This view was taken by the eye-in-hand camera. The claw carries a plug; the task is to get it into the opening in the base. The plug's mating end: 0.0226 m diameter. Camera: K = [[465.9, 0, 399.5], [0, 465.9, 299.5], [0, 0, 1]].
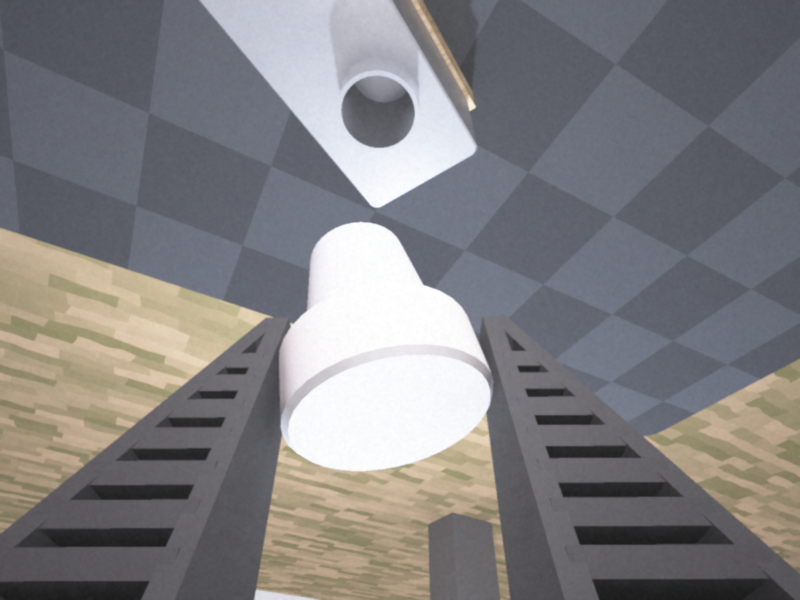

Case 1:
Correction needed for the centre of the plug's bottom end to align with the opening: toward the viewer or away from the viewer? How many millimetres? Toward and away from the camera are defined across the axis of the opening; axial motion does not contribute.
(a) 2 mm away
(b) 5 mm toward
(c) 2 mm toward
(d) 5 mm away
a
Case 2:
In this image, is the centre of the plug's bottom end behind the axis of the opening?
No
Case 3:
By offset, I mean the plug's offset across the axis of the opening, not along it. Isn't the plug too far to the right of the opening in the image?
No
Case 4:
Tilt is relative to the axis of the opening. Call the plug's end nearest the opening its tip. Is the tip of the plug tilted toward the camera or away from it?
away
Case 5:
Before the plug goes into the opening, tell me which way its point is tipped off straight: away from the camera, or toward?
Away
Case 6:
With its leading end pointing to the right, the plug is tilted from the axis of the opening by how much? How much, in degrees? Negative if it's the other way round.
-12
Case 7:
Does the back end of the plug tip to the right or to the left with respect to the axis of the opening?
Right
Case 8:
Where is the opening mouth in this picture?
[378, 113]
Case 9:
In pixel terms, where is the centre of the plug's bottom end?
[357, 261]
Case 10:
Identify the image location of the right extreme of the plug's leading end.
[402, 260]
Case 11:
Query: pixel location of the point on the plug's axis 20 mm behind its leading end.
[373, 335]
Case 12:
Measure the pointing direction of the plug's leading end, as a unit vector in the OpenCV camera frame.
[-0.20, -0.69, 0.69]
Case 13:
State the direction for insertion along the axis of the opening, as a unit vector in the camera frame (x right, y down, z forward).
[0.02, -0.72, 0.70]
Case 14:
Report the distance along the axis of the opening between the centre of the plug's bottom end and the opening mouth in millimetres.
72 mm
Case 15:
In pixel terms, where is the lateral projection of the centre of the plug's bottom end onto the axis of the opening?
[361, 268]
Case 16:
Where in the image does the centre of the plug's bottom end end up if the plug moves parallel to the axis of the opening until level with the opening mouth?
[375, 107]
